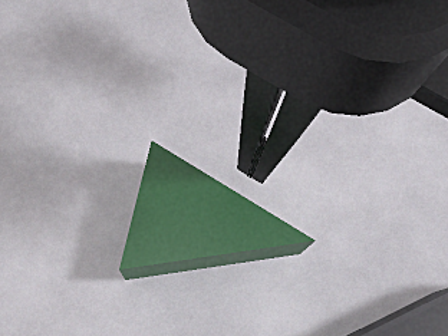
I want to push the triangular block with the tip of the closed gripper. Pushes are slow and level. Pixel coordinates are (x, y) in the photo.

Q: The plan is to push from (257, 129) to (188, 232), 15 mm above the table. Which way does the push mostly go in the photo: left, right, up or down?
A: down

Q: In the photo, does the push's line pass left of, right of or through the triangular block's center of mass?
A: Through it

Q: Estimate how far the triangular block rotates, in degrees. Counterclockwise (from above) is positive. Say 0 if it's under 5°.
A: 0
